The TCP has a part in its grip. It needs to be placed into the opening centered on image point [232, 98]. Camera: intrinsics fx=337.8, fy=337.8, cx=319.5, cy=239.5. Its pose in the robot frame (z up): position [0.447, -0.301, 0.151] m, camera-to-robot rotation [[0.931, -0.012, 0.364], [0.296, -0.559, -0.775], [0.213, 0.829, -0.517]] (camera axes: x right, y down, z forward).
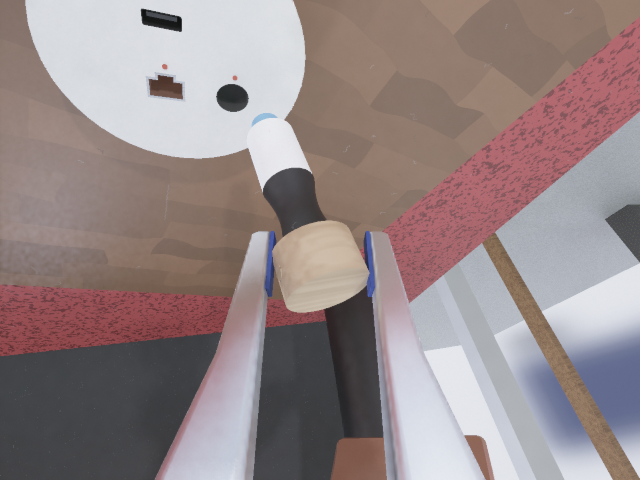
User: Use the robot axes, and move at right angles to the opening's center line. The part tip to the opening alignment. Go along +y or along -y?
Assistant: -y

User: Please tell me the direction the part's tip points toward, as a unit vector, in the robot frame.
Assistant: [-0.11, -0.03, -0.99]

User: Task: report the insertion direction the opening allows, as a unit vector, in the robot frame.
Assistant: [0.00, 0.00, -1.00]

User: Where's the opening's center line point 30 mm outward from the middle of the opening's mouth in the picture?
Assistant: (238, 145)

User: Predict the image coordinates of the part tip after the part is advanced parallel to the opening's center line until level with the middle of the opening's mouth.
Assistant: (260, 98)

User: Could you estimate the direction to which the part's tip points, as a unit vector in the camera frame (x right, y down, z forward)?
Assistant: [-0.32, -0.81, 0.49]

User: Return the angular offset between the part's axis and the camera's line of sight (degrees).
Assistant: 40°

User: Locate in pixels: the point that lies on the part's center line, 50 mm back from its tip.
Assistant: (301, 218)

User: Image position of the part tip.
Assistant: (265, 124)

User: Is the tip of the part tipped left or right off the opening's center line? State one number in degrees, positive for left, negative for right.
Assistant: 7

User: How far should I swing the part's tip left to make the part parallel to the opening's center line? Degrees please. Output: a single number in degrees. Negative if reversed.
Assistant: -7
